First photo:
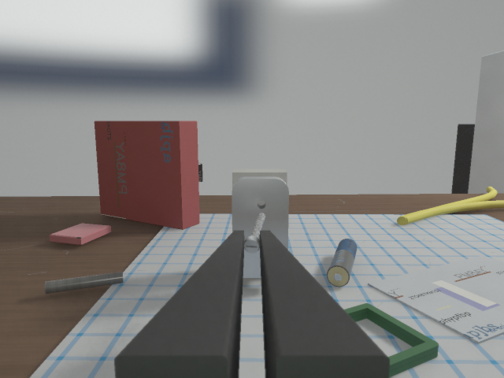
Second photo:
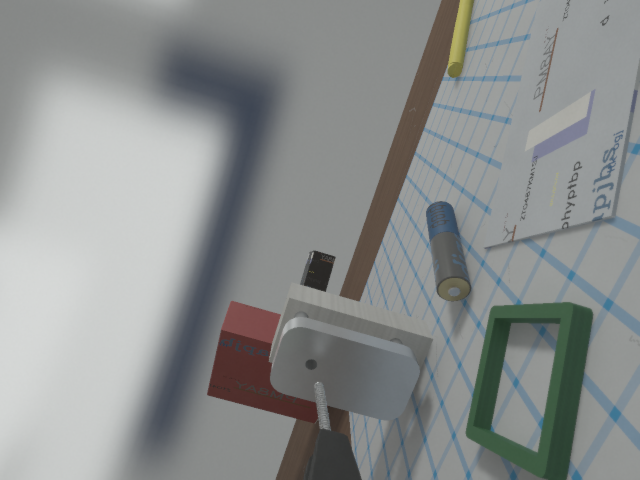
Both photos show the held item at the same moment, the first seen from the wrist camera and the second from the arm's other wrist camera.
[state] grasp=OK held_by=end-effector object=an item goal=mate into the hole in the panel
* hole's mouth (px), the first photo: (261, 204)
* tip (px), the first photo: (261, 215)
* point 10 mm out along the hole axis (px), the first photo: (262, 210)
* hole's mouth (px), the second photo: (311, 364)
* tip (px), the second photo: (318, 385)
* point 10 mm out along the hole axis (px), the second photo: (310, 383)
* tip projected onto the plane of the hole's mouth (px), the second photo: (318, 367)
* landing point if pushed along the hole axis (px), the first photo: (261, 210)
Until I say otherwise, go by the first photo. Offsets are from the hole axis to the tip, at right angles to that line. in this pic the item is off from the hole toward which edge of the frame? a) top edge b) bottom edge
b
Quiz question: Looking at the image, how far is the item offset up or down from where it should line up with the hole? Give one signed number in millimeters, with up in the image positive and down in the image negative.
-3 mm
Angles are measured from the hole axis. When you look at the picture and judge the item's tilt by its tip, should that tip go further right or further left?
The tip should go further left.
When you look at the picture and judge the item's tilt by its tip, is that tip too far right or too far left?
The tip is too far right.
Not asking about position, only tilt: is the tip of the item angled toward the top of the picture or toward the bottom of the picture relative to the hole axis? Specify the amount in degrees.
10° up
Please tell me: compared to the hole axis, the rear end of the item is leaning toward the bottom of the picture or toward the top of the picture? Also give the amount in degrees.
10° down
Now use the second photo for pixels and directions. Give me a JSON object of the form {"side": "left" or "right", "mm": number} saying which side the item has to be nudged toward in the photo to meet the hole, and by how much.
{"side": "left", "mm": 2}
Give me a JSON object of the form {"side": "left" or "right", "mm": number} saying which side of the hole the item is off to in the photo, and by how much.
{"side": "right", "mm": 2}
